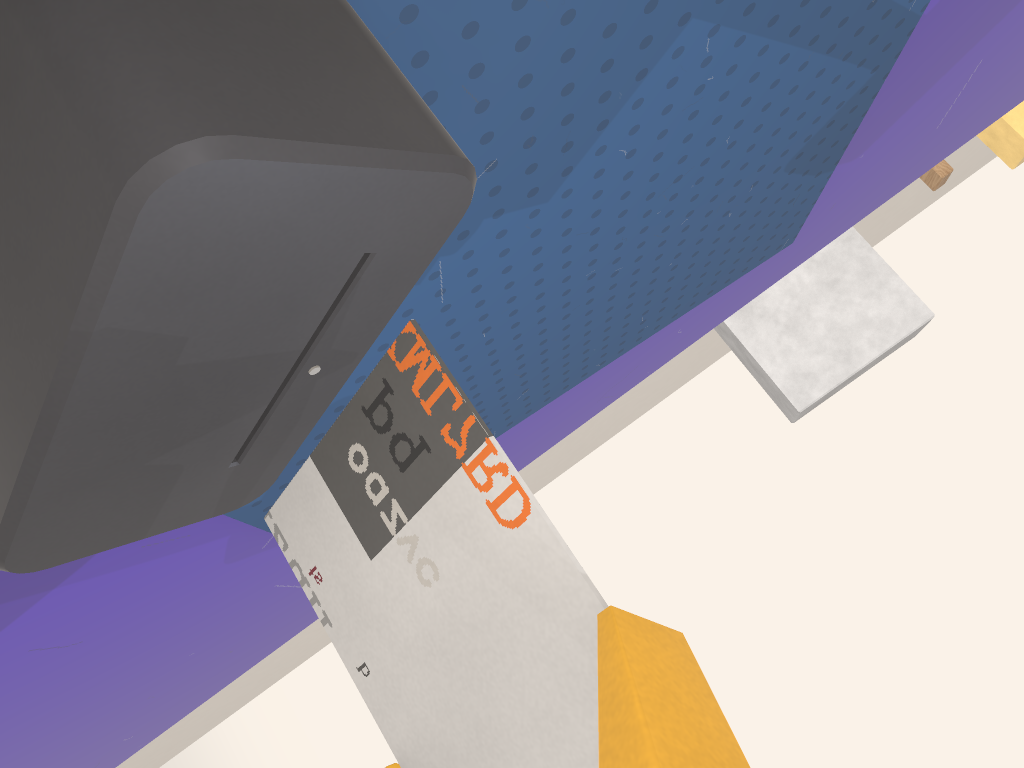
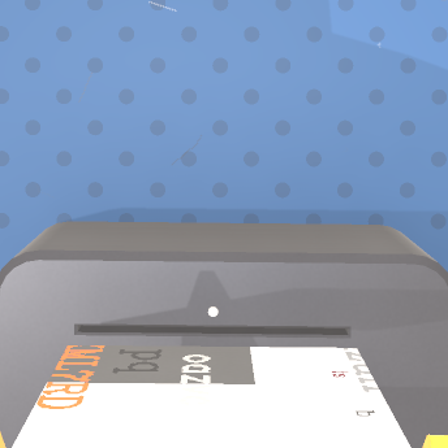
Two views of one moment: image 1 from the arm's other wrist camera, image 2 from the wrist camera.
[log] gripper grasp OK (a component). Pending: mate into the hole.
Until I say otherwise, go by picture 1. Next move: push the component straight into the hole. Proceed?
Yes. It's lined up and straight, so slide it straight in.
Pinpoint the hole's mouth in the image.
(293, 372)
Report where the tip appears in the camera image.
(329, 430)
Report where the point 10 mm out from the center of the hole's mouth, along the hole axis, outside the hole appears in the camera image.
(323, 422)
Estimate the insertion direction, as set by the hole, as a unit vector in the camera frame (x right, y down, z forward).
[-0.55, -0.78, 0.29]
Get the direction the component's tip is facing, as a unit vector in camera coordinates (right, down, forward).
[-0.55, -0.78, 0.29]
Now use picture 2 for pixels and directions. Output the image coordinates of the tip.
(212, 348)
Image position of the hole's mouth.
(212, 330)
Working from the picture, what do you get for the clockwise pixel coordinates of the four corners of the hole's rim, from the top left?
(82, 326), (343, 329), (343, 335), (81, 332)
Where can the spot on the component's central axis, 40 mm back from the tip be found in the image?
(212, 436)
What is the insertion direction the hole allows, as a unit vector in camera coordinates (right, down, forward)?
[0.00, -0.02, 1.00]
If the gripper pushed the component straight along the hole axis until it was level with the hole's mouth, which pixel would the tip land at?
(212, 330)
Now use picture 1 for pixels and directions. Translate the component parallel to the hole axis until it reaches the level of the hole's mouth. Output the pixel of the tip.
(294, 372)
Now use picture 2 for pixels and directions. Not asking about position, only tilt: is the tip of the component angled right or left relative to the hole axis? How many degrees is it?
0°
